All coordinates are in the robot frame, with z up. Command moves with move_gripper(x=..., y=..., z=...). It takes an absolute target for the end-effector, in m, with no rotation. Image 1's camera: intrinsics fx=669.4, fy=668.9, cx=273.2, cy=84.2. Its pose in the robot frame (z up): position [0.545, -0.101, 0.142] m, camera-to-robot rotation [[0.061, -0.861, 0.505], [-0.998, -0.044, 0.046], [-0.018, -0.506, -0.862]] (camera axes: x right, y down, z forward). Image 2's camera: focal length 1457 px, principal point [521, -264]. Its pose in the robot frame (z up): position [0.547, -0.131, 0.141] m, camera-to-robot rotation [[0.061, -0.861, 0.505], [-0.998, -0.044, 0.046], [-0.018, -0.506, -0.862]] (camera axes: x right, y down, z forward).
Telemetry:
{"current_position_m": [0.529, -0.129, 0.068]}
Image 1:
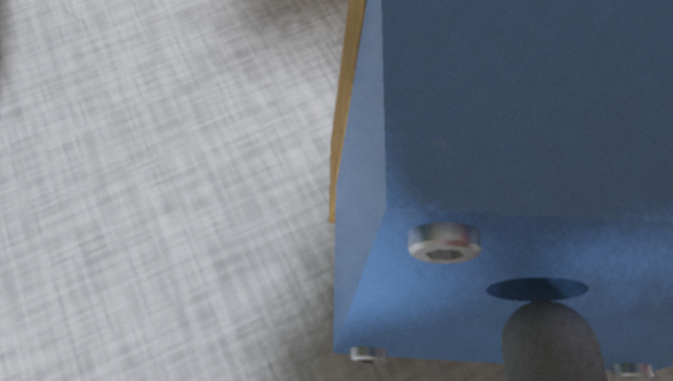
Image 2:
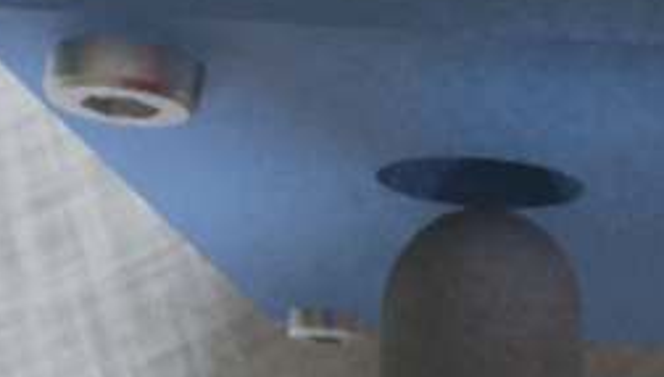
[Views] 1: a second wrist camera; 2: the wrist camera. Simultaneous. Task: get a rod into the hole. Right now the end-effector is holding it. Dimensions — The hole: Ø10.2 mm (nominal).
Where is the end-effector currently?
[0.529, -0.129, 0.068]
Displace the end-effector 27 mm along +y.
move_gripper(x=0.529, y=-0.102, z=0.068)
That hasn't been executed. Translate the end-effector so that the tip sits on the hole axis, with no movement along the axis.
move_gripper(x=0.529, y=-0.129, z=0.068)
